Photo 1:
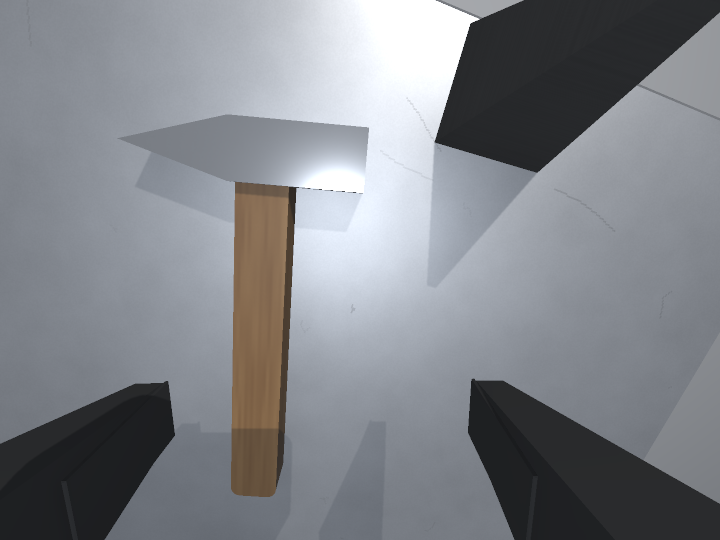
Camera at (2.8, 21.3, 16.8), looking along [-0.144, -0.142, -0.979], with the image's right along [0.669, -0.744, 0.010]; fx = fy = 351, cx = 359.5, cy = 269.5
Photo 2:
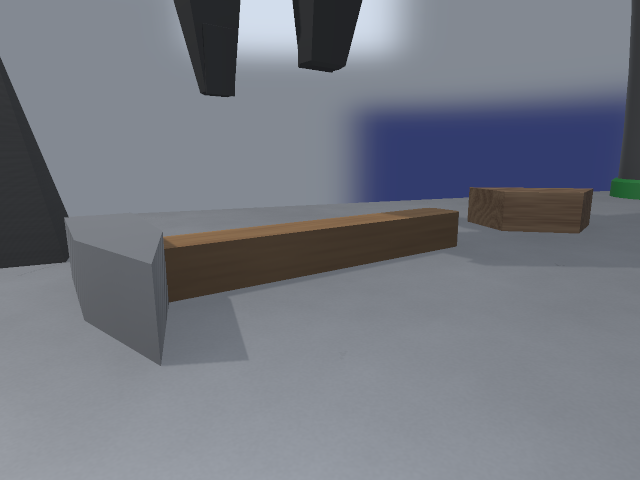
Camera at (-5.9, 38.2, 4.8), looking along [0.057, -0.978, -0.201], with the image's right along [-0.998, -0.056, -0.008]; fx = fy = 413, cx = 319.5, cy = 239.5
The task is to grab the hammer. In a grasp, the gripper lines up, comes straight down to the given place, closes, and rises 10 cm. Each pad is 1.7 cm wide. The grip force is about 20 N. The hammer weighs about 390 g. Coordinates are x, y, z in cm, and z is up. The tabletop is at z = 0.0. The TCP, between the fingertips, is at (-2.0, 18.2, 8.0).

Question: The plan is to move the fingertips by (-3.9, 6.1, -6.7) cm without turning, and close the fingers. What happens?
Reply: A finger hits the hammer on the way in.

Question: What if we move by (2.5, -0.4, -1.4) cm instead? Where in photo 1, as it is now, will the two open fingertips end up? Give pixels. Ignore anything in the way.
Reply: (257, 333) and (523, 332)

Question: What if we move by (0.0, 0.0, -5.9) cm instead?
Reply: (241, 329) and (427, 328)

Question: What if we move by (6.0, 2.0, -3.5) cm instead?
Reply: (281, 194) and (520, 193)

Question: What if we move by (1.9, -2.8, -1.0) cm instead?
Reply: (299, 402) and (565, 399)
